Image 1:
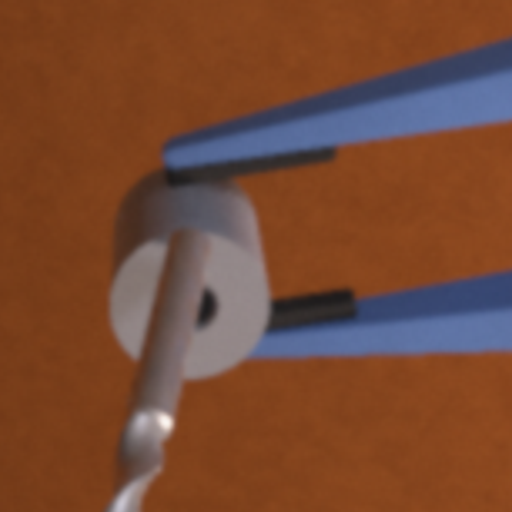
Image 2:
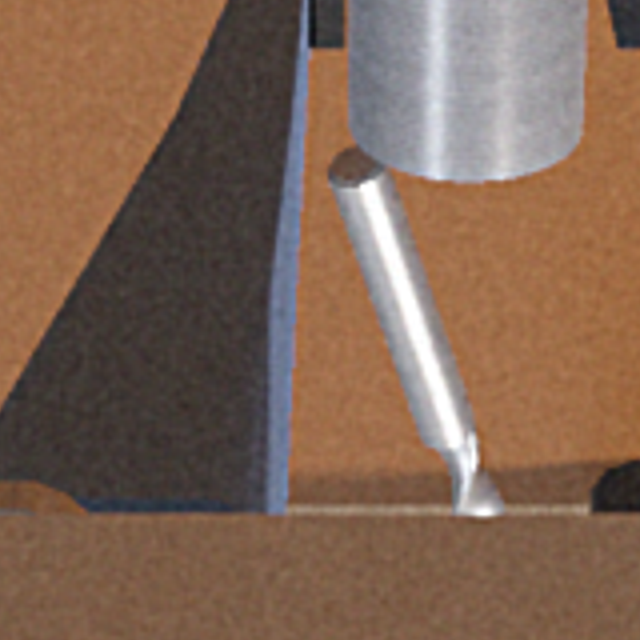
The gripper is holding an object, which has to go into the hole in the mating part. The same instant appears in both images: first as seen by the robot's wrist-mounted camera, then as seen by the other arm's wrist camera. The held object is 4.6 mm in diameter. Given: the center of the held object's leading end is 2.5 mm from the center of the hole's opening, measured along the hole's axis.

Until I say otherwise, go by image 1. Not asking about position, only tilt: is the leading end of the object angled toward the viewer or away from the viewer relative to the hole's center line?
toward
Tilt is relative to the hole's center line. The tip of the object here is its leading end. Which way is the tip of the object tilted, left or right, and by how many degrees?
Right, 10 degrees
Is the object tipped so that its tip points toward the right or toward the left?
Its tip points toward the right.
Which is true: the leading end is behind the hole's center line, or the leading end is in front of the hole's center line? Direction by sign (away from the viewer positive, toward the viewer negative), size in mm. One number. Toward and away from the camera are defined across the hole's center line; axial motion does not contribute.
-8.1
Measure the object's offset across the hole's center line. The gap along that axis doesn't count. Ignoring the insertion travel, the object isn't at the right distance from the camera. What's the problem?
It's too close to the camera.
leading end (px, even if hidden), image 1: (190, 243)
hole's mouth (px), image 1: (189, 306)
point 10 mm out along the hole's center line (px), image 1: (191, 343)
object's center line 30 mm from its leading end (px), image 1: (143, 437)
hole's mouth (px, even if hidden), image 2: (465, 122)
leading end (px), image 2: (355, 161)
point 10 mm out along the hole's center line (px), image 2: (463, 243)
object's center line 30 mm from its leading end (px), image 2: (451, 439)
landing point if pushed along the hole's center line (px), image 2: (355, 131)
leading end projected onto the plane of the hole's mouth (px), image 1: (190, 235)
